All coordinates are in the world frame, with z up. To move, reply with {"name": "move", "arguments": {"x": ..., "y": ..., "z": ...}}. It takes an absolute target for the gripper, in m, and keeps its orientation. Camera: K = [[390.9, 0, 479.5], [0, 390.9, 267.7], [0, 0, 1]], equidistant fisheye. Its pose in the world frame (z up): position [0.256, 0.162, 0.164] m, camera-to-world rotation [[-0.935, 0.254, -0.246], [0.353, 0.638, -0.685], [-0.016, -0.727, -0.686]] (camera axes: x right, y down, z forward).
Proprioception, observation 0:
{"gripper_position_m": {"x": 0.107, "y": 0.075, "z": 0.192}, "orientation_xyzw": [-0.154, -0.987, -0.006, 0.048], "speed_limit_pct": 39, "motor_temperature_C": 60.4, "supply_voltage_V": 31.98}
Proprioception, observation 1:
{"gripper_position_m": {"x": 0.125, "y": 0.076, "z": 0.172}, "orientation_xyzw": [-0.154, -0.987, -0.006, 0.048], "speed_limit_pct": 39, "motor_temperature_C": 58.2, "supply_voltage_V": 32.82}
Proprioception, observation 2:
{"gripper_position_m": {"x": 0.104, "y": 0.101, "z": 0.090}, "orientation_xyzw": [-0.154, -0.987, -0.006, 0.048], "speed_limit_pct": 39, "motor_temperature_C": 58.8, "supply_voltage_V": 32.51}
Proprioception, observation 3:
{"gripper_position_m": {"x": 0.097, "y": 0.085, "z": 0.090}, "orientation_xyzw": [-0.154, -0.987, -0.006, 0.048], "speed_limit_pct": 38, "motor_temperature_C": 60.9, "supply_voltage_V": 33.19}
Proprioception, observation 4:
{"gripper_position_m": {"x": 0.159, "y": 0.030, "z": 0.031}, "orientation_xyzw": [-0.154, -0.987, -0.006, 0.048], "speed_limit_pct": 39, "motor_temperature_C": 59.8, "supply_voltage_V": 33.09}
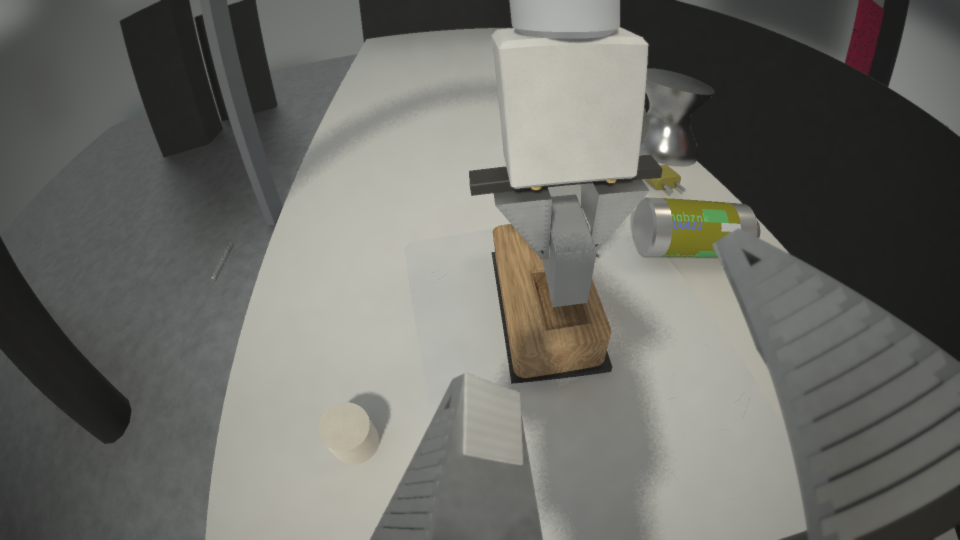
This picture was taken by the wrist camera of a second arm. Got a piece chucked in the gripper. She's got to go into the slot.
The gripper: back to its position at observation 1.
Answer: {"name": "move", "arguments": {"x": 0.125, "y": 0.076, "z": 0.172}}

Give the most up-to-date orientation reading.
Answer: [-0.154, -0.987, -0.006, 0.048]

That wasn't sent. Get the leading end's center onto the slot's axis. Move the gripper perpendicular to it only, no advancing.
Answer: {"name": "move", "arguments": {"x": 0.157, "y": 0.025, "z": 0.031}}

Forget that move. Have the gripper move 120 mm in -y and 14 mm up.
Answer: {"name": "move", "arguments": {"x": 0.159, "y": -0.090, "z": 0.045}}
